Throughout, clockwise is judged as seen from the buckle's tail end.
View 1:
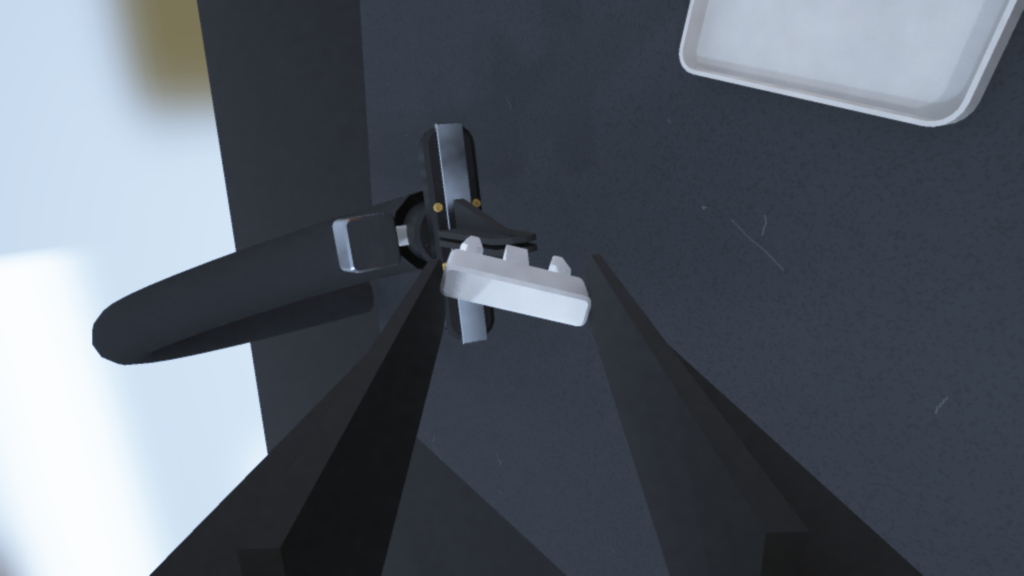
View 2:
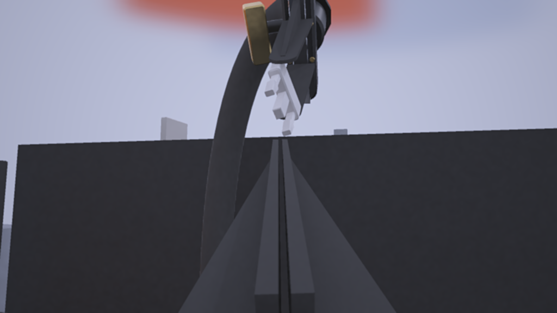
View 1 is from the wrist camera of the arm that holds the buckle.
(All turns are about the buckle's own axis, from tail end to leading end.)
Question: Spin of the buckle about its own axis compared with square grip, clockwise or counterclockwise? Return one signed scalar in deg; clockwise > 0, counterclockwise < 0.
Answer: 16
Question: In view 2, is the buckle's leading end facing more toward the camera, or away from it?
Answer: toward
